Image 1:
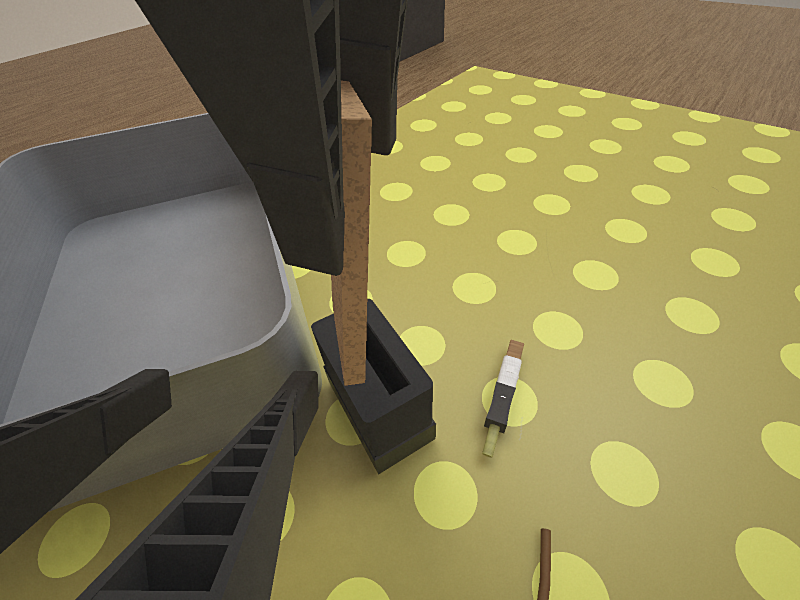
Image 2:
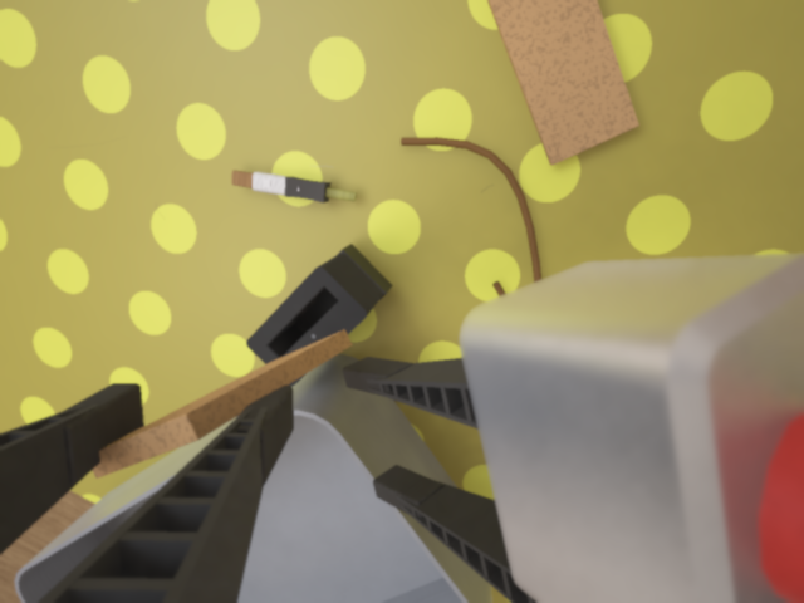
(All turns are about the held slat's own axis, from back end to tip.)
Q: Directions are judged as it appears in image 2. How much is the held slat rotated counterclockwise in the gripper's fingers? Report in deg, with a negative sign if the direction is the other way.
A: +27
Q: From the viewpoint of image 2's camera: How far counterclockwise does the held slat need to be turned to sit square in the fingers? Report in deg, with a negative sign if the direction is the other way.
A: -27
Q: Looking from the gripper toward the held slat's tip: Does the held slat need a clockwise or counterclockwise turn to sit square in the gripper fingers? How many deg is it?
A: Clockwise, 27°
